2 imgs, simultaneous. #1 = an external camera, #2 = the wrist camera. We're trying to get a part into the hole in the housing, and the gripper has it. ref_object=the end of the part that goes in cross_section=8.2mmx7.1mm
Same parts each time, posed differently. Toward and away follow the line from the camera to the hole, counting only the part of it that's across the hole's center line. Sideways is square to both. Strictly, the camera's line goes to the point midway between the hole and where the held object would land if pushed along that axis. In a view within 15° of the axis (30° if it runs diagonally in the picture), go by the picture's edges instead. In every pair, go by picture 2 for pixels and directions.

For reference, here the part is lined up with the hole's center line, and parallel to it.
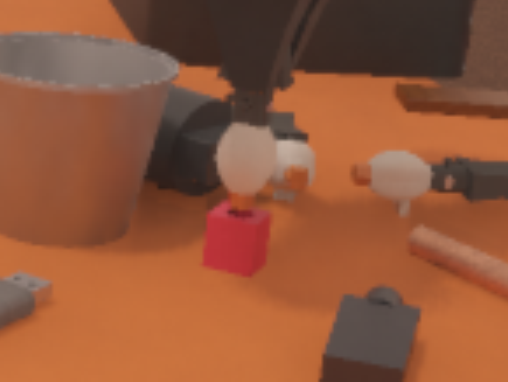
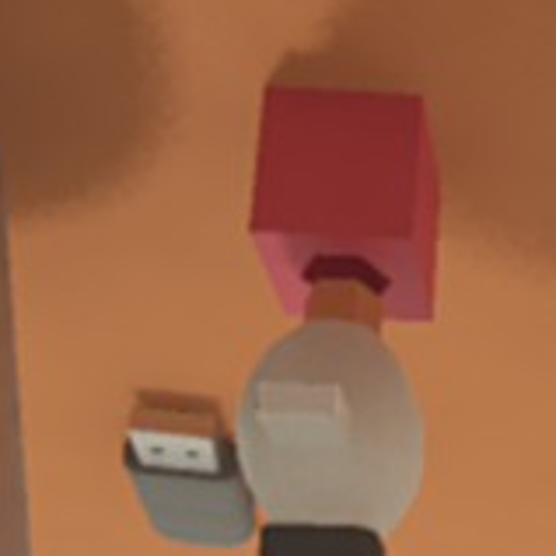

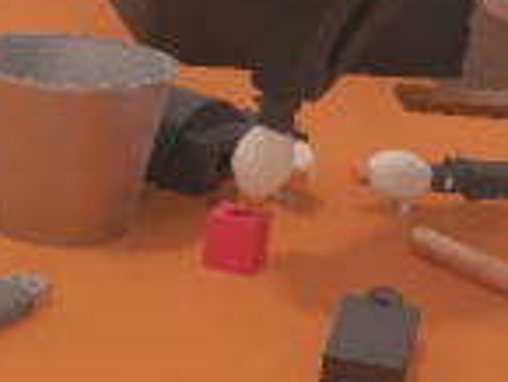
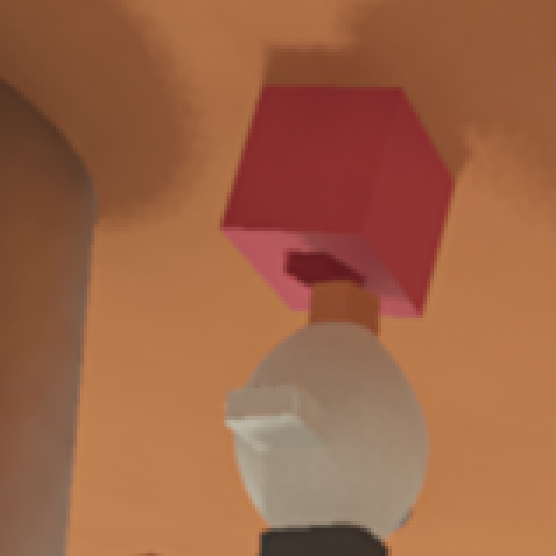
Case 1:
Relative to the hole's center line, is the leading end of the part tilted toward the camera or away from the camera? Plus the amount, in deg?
5 degrees away

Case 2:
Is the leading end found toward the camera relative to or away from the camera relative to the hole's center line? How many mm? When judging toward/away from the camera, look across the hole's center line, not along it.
2 mm toward

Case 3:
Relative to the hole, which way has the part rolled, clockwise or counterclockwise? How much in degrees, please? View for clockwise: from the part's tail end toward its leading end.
0 degrees

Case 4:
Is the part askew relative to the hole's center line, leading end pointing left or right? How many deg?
8 degrees left

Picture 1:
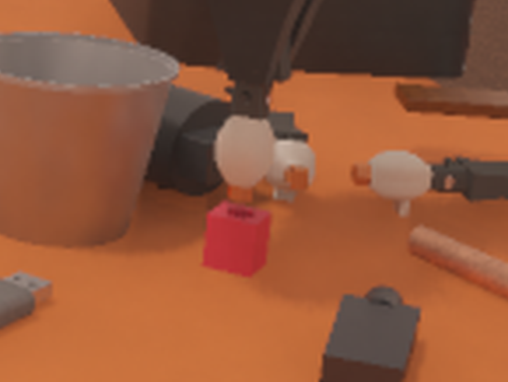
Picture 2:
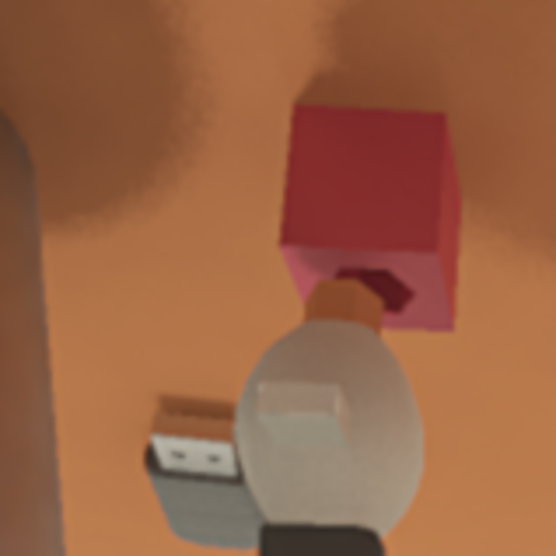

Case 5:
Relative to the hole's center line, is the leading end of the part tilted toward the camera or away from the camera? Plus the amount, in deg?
0 degrees

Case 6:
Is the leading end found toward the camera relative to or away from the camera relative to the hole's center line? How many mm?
3 mm toward

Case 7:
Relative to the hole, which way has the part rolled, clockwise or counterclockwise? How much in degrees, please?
0 degrees

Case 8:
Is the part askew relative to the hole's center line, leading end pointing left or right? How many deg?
0 degrees

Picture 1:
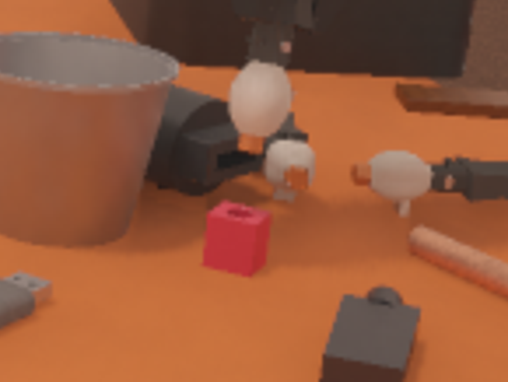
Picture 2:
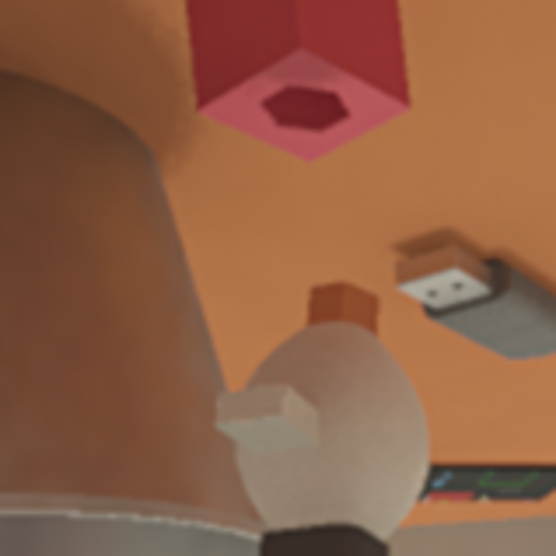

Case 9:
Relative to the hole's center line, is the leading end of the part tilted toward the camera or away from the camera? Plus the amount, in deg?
10 degrees away

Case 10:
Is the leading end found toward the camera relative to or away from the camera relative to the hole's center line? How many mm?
0 mm

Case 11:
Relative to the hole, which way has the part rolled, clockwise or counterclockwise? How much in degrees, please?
17 degrees clockwise

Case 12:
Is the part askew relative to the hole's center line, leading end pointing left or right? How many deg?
10 degrees right

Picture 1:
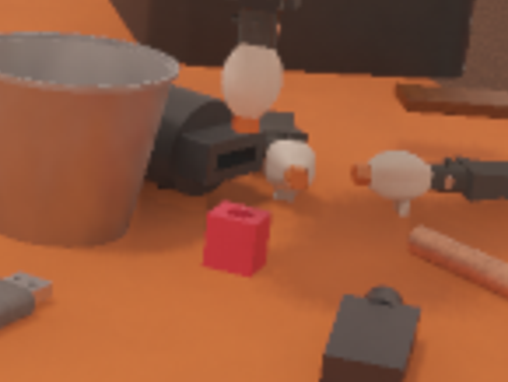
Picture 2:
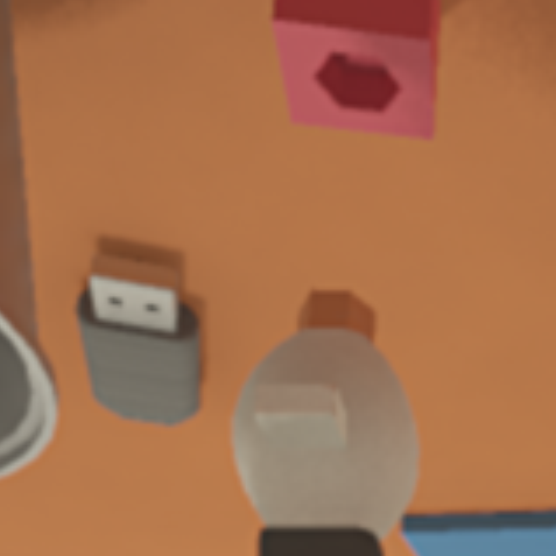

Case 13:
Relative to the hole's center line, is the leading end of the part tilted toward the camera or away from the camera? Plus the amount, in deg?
1 degree away

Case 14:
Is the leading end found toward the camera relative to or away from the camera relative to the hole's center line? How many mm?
2 mm away

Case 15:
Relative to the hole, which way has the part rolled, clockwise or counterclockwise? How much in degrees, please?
6 degrees counterclockwise

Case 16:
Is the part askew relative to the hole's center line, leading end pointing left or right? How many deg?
1 degree left
